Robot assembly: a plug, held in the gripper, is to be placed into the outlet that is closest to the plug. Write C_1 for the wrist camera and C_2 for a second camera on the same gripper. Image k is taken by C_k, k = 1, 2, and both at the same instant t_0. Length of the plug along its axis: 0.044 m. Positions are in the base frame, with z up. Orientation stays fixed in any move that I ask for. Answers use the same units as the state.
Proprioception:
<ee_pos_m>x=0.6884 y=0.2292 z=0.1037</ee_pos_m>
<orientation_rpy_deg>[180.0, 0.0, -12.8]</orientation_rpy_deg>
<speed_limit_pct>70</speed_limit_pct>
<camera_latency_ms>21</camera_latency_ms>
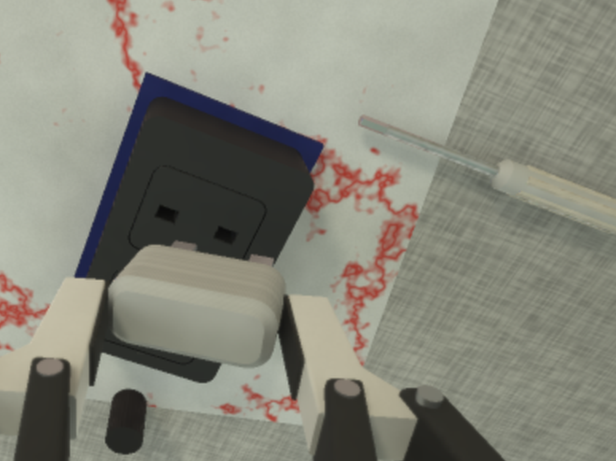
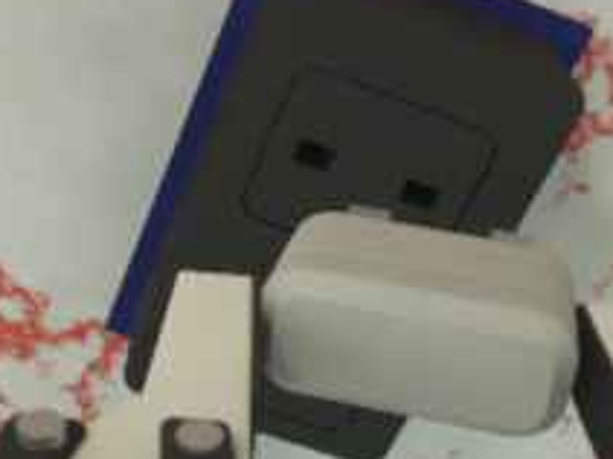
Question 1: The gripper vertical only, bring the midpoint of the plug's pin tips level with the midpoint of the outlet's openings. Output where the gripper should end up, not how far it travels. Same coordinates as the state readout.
x=0.6884 y=0.2292 z=0.0638

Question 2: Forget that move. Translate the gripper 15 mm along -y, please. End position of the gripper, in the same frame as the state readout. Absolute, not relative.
x=0.6884 y=0.2142 z=0.1037
